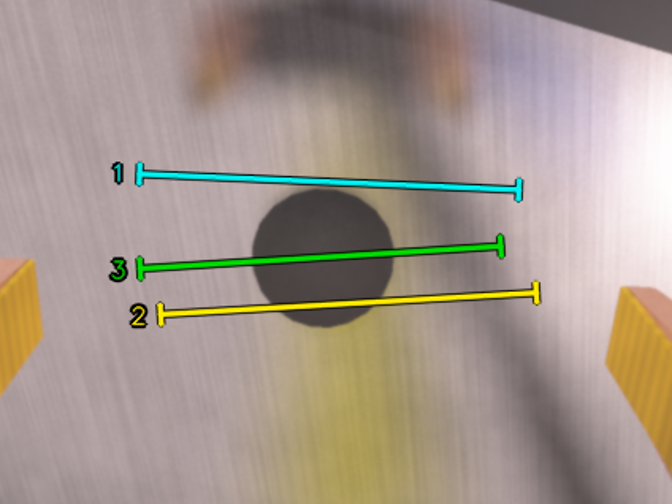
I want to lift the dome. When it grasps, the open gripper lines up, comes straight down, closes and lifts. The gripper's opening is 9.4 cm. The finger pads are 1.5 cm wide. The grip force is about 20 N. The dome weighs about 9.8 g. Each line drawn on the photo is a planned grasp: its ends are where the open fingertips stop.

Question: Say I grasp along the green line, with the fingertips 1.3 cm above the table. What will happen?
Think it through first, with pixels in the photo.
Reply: Open fingertips: [140, 268] and [500, 246]
Way in: clear.
The fingers overlap it by 0.7 cm from their tips.
They meet a corner or a slope.
That's too steep for friction to hold.
Answer: It slips out of the fingers as they lift.
